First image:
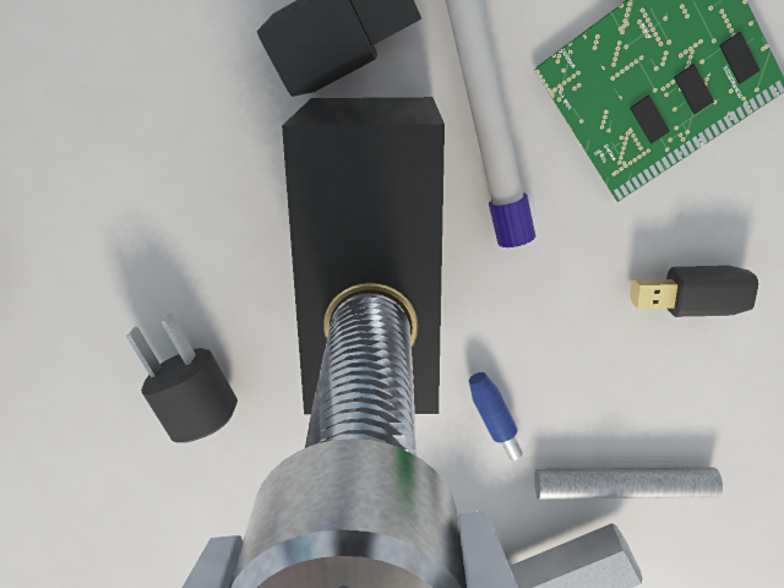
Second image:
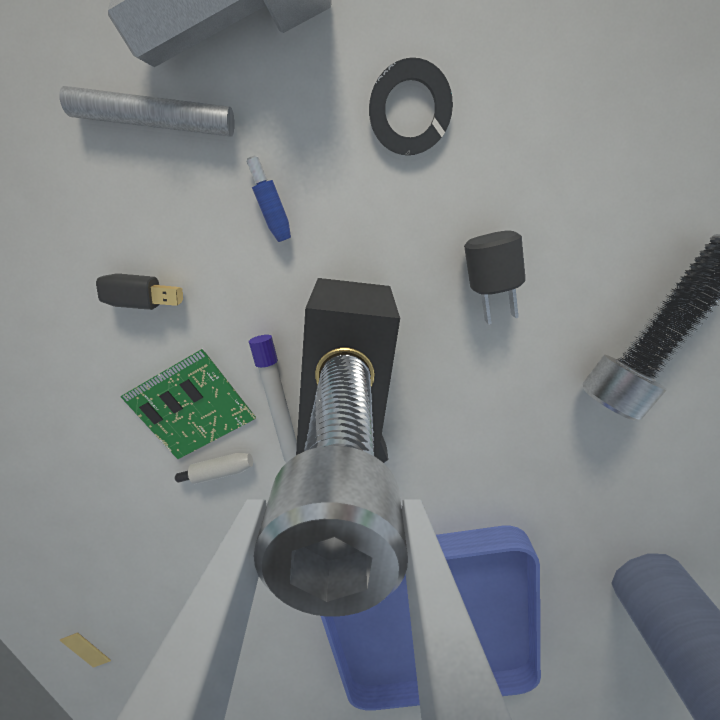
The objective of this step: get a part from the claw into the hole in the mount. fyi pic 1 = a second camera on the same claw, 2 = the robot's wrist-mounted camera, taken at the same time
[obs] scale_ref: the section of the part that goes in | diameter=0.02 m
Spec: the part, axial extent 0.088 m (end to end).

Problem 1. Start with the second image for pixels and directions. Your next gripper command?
It's lined up and straight, so guide it straight in.
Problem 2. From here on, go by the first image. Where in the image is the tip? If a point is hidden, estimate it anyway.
(370, 328)
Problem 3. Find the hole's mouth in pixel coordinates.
(370, 328)
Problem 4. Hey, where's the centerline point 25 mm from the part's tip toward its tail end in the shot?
(366, 379)
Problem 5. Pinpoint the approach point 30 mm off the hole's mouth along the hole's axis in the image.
(365, 392)
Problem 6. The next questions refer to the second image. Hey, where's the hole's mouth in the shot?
(344, 376)
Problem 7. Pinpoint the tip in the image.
(345, 376)
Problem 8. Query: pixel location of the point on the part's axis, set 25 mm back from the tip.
(342, 408)
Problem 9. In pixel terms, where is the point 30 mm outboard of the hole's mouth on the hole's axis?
(342, 416)
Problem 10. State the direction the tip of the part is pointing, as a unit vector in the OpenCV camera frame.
[0.00, -0.40, 0.92]
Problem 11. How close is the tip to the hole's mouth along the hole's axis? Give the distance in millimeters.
0.2 mm
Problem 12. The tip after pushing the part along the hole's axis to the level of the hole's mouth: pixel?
(345, 376)
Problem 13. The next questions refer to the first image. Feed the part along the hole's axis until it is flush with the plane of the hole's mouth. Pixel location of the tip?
(370, 327)
